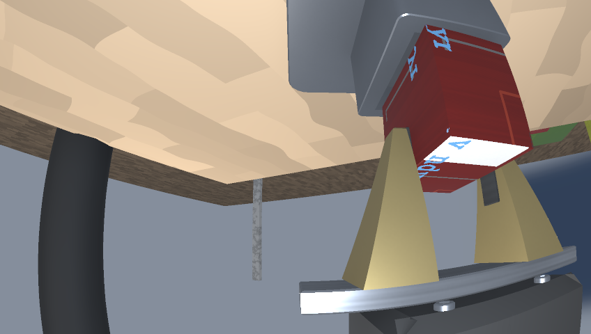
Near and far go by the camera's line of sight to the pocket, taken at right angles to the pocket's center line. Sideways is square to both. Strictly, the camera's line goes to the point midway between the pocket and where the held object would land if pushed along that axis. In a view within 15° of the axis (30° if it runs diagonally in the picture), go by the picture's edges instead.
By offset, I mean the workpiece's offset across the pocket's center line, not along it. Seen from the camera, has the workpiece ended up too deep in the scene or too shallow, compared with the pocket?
Too shallow
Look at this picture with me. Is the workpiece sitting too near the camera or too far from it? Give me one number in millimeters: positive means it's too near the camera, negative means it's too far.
+3.0 mm
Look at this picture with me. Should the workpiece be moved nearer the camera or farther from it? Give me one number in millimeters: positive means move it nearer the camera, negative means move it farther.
-3.0 mm
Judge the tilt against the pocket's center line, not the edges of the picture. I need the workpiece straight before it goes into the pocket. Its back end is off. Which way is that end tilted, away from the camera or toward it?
Toward the camera.
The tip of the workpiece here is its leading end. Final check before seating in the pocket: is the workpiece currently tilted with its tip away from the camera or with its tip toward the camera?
It is tilted with its tip 3.5° away from the camera.
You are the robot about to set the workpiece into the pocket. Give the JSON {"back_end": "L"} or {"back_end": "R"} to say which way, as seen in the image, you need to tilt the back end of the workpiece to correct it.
{"back_end": "R"}
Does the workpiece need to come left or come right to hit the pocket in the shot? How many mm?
Left, 3.8 mm
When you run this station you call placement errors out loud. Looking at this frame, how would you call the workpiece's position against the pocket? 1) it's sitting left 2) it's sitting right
2
